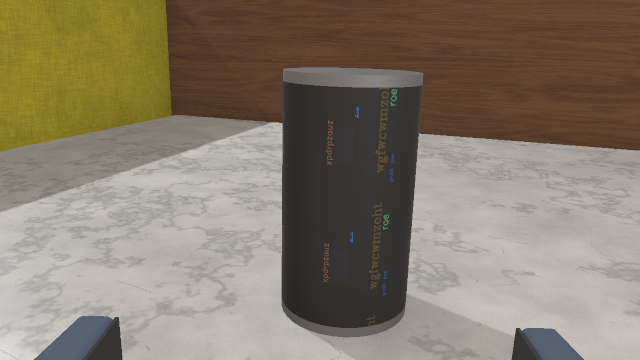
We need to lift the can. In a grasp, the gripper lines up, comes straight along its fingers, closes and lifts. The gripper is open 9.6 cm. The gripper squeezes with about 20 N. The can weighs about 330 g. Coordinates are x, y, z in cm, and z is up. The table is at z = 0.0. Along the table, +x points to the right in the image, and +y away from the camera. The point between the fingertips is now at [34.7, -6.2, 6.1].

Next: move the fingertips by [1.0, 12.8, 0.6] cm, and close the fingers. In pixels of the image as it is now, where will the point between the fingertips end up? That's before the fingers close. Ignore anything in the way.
[339, 185]

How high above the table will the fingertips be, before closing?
6.7 cm

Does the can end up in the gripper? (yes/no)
yes

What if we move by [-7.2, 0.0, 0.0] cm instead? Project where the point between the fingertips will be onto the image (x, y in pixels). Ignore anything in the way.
[22, 343]

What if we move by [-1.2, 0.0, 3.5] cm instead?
[265, 213]

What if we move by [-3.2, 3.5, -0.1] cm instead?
[216, 285]

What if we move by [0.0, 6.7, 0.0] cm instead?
[317, 244]

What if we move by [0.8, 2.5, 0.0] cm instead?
[343, 301]

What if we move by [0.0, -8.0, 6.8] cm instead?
[335, 126]
